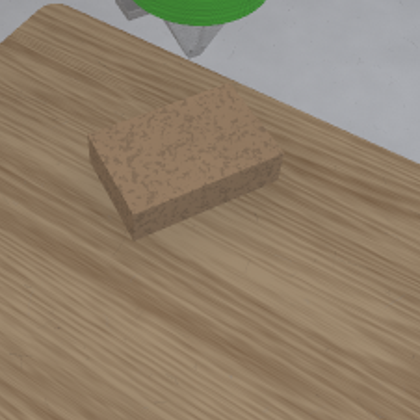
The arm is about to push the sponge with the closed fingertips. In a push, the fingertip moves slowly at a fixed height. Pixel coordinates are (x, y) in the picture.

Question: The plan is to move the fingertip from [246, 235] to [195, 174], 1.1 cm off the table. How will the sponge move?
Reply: It slides along with almost no turn.
